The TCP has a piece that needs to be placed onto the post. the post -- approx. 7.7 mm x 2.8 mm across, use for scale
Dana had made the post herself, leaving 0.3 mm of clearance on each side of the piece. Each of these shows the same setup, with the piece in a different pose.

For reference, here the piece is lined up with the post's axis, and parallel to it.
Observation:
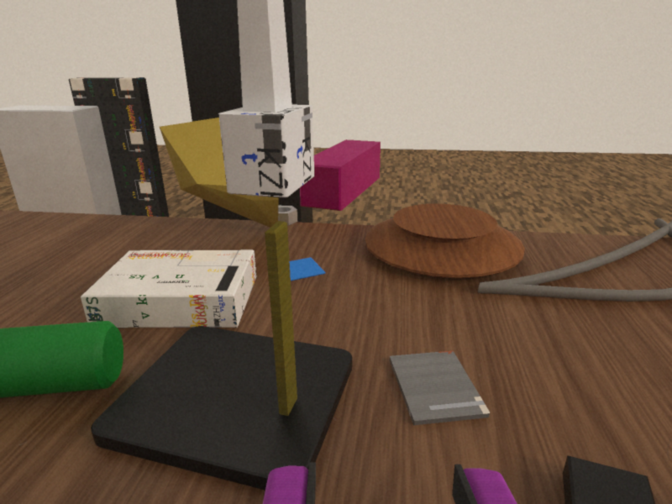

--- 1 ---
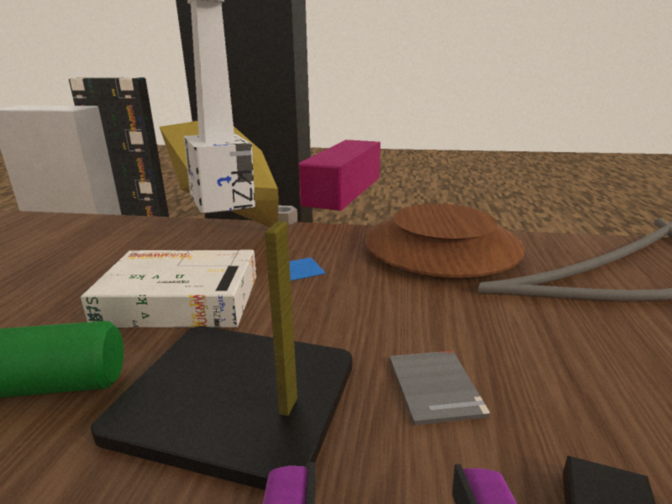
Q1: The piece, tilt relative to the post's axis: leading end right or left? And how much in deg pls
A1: left, 2.0°

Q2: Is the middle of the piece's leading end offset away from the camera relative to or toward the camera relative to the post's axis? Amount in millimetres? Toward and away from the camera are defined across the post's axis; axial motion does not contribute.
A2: away, 22 mm

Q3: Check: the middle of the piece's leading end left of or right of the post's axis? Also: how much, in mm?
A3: left, 14 mm

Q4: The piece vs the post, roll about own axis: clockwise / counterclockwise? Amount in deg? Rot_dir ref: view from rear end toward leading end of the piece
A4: counterclockwise, 40.9°

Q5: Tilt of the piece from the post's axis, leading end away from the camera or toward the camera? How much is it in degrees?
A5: toward, 0.8°

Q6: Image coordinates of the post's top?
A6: (276, 225)

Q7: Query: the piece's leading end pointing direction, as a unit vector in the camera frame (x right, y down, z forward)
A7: [-0.02, 0.92, 0.39]
